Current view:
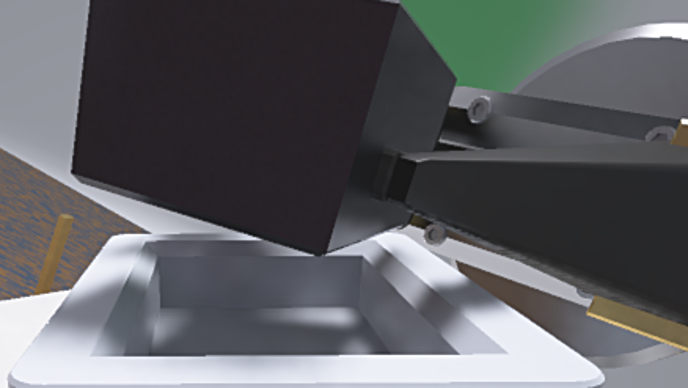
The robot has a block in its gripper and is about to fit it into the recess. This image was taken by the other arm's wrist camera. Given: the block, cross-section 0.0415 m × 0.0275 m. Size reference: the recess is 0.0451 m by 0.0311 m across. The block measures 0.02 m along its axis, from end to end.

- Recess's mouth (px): (273, 280)
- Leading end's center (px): (267, 209)
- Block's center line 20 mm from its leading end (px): (312, 21)
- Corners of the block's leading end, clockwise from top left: (80, 183), (237, 181), (399, 227), (318, 257)
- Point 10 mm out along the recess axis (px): (277, 192)
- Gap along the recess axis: 7.3 mm
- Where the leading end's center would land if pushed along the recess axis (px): (265, 269)

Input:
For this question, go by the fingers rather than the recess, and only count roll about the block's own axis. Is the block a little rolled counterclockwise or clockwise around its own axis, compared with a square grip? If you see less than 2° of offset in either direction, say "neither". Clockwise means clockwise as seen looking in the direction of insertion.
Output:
Counterclockwise

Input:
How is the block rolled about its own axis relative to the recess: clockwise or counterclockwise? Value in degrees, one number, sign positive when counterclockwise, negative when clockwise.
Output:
-26

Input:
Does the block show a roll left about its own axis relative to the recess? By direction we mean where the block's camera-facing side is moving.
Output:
Yes

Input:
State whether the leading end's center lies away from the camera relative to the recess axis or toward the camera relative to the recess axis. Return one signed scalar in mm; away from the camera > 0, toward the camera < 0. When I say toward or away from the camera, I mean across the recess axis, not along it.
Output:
5.7

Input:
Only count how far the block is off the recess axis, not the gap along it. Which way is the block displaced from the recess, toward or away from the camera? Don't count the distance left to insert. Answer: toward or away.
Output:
away

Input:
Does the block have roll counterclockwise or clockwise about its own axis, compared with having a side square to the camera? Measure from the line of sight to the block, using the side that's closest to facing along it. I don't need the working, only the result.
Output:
Clockwise

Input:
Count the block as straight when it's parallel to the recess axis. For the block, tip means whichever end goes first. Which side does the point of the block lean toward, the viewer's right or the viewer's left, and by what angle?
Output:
The viewer's left, 13°

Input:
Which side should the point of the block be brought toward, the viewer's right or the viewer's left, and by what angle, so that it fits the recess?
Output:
The viewer's right, 13°
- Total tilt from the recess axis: 13°
